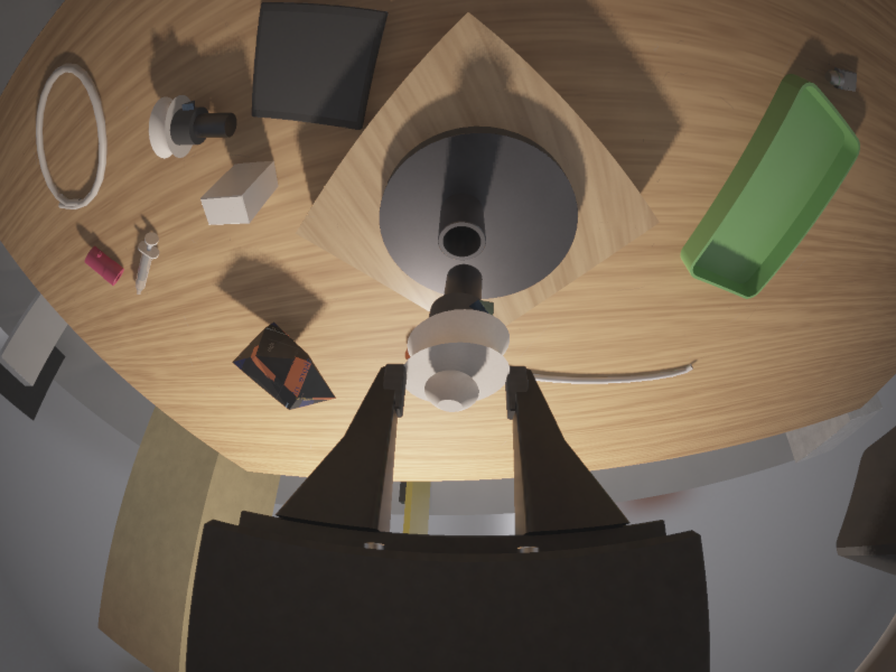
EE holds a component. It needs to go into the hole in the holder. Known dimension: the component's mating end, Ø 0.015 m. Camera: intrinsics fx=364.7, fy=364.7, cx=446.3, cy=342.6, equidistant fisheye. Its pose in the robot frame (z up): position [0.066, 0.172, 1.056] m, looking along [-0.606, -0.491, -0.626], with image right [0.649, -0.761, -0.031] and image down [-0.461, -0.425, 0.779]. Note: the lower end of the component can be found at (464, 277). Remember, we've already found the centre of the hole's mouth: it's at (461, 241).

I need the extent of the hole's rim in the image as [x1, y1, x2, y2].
[442, 226, 481, 256]

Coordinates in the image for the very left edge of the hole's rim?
(442, 242)

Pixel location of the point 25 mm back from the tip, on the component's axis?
(459, 320)

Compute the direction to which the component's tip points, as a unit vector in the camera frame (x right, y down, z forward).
[0.11, -0.77, 0.62]

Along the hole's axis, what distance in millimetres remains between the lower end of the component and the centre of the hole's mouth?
17.6 mm

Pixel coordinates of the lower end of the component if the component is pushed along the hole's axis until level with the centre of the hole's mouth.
(464, 252)

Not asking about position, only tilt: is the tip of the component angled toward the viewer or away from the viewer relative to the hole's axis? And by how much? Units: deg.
0 deg

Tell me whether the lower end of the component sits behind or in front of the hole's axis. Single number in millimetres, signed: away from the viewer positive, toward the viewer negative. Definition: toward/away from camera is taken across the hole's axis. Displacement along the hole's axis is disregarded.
5.7

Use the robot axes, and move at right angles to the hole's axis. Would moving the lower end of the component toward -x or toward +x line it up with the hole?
+x

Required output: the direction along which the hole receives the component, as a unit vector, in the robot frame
[0.00, 0.00, -1.00]

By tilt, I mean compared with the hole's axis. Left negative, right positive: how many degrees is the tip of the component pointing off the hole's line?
4°

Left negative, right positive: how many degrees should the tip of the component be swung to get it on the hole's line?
-4°

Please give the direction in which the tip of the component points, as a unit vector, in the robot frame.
[0.05, -0.06, -1.00]

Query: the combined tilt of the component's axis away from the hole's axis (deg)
4
